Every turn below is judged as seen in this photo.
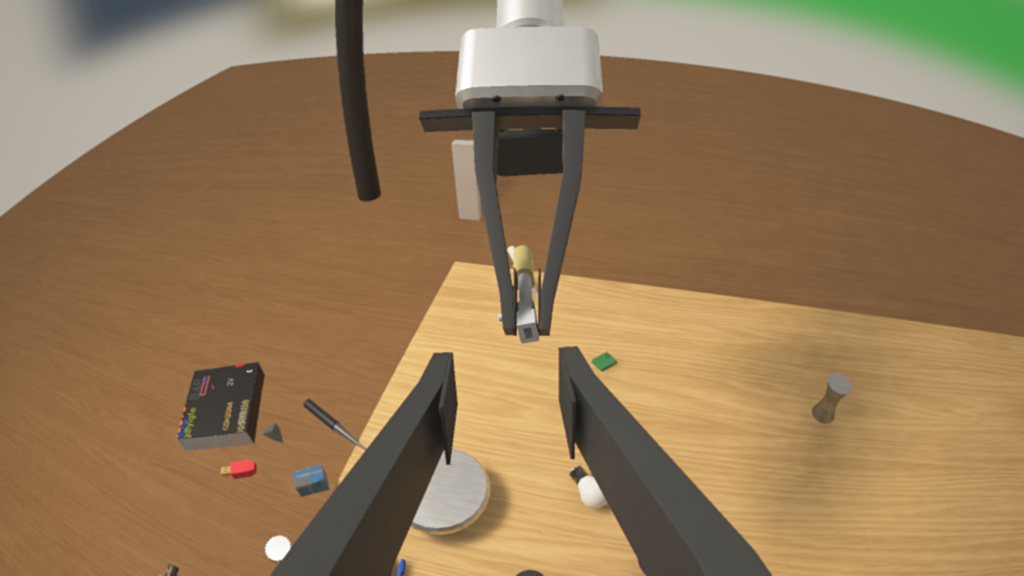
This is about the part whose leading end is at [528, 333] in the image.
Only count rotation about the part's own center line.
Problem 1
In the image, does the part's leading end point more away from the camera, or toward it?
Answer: toward
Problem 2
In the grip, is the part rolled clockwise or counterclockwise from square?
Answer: counterclockwise
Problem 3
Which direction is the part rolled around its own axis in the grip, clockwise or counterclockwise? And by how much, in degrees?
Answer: 8° counterclockwise
